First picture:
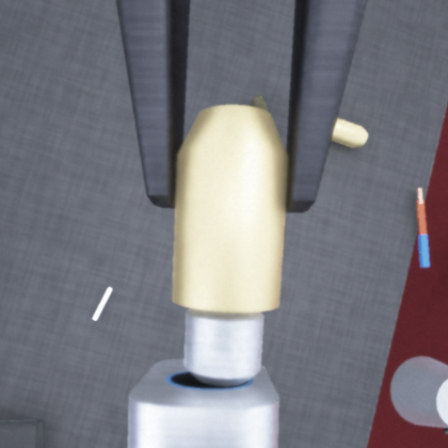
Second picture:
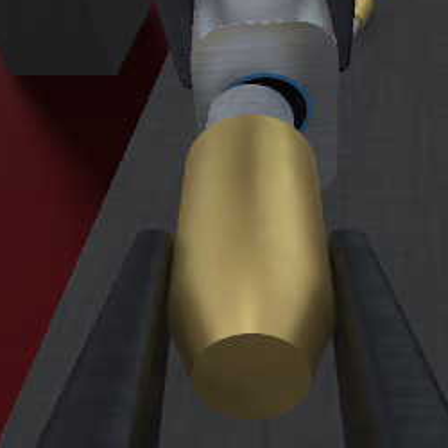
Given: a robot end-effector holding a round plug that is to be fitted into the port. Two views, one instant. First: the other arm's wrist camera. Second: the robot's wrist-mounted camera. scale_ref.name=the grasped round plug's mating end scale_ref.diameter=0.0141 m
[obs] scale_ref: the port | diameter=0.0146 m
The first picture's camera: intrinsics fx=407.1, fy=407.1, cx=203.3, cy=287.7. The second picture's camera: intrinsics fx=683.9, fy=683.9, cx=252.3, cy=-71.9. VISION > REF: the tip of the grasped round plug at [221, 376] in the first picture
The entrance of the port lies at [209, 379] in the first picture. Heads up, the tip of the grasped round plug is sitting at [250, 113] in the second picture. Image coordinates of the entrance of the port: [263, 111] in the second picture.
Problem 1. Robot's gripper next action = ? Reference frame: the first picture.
Tilt the round plug's back end 7° further from the camera, pivoting on its leading end. Move the round plug 2.3 mm to the left. Then guide it straight in.
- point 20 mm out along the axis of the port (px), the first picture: [211, 272]
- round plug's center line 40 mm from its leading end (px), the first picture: [232, 154]
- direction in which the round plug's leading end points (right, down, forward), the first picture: [-0.04, 0.99, 0.13]
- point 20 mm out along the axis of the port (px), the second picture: [271, 207]
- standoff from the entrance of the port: 0.8 mm
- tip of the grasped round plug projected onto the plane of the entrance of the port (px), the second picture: [250, 110]
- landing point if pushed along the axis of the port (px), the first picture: [221, 380]
